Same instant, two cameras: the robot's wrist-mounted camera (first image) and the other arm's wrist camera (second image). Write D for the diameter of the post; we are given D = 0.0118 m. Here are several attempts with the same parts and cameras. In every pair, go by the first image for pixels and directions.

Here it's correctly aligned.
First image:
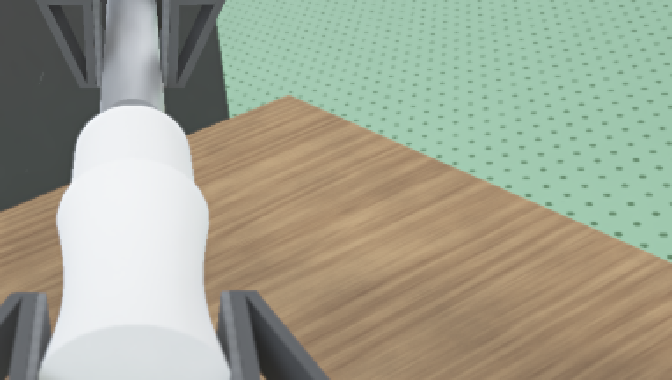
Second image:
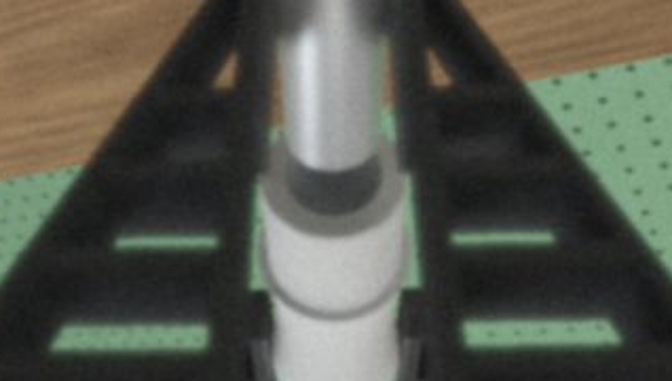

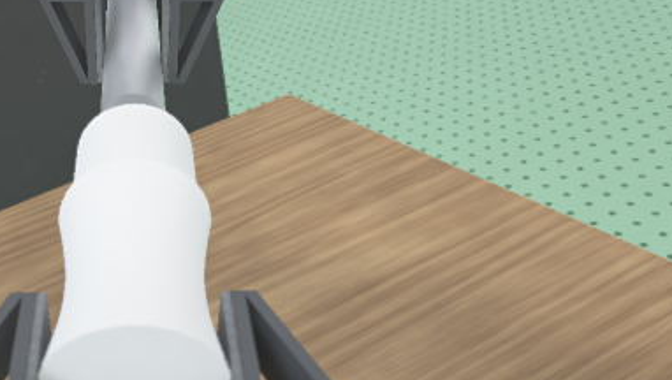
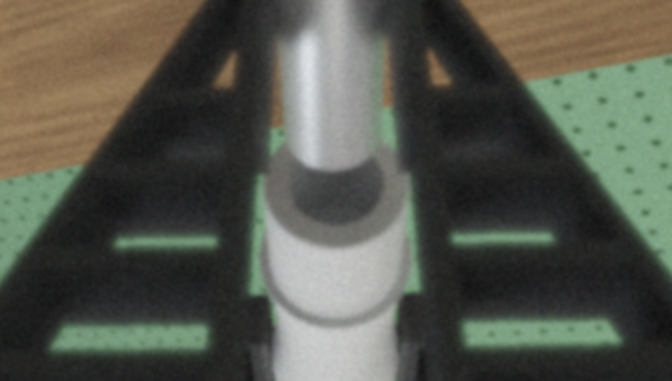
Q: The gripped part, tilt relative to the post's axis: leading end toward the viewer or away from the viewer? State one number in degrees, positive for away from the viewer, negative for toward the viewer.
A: -0.3
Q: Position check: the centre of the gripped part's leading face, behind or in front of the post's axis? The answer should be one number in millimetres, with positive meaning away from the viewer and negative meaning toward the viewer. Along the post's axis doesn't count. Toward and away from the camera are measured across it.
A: 0
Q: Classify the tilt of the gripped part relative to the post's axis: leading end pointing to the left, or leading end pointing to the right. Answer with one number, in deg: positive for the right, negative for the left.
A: 0.5
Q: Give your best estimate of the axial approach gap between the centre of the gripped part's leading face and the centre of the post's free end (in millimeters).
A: 11 mm

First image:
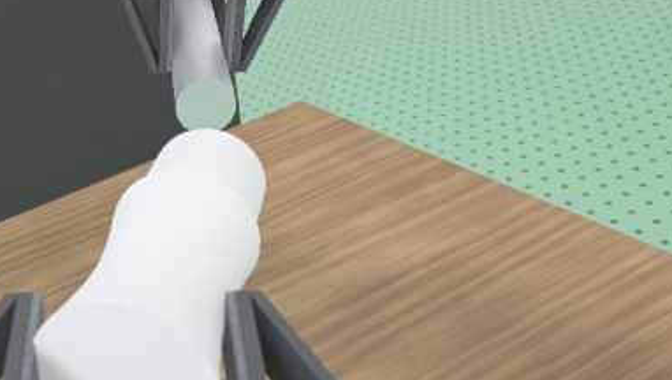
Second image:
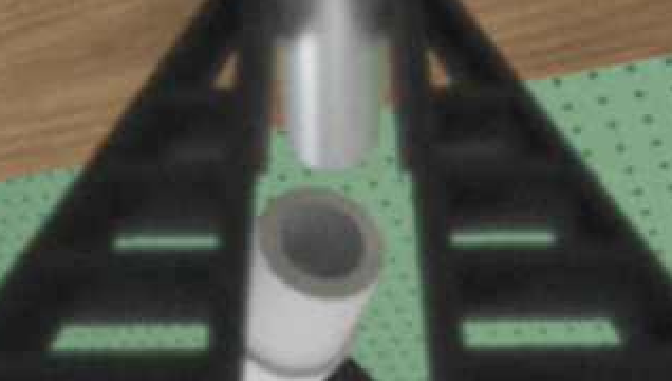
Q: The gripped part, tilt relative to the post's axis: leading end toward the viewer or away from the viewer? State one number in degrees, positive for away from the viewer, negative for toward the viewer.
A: 8.4
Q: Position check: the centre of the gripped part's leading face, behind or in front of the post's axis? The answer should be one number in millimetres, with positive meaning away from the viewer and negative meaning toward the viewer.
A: 0
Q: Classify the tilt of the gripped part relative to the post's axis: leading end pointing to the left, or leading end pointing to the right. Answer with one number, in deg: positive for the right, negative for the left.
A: 14.8
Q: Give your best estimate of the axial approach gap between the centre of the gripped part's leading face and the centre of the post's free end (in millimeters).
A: 27 mm

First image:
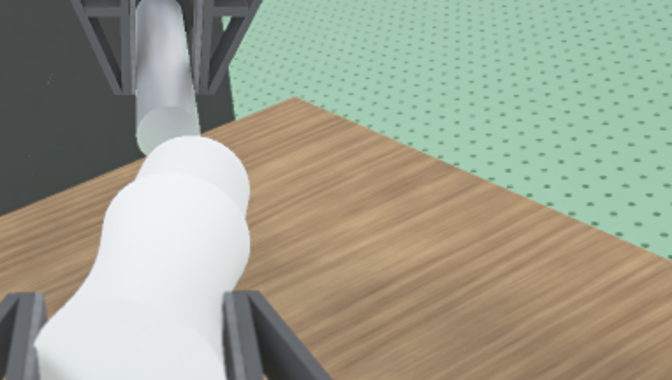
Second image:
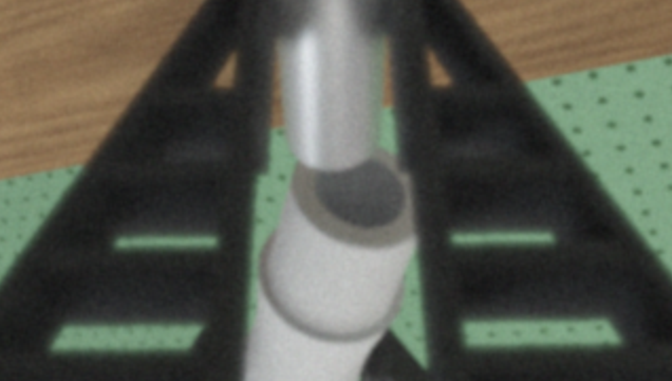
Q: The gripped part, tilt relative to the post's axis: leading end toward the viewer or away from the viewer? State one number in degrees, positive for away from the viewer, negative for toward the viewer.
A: 9.9
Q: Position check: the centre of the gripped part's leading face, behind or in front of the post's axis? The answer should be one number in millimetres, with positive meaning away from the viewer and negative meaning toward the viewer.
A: 2
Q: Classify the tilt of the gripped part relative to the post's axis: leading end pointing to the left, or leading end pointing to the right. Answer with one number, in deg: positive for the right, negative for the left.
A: 11.6
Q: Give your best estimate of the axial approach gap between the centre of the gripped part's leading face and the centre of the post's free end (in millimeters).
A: 15 mm

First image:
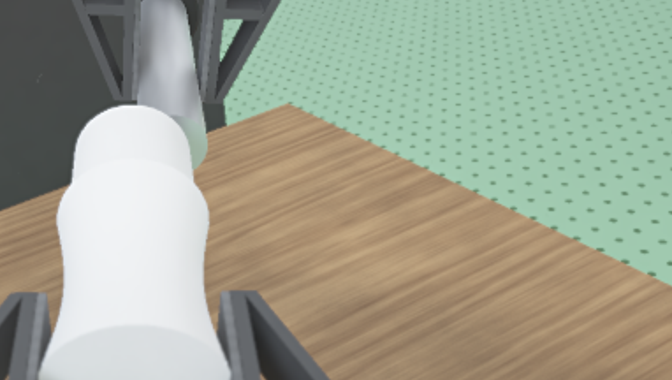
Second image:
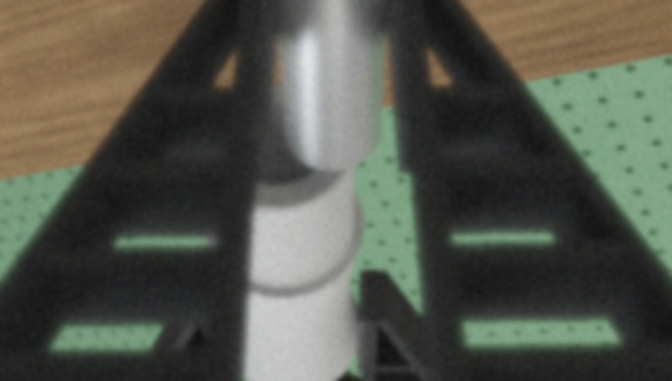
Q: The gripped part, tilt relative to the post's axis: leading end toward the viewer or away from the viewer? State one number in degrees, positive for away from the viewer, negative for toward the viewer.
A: 0.0
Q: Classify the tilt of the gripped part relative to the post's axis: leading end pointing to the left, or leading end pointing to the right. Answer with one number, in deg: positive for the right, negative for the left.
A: 0.0
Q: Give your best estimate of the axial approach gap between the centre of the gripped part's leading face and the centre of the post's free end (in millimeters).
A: 3 mm
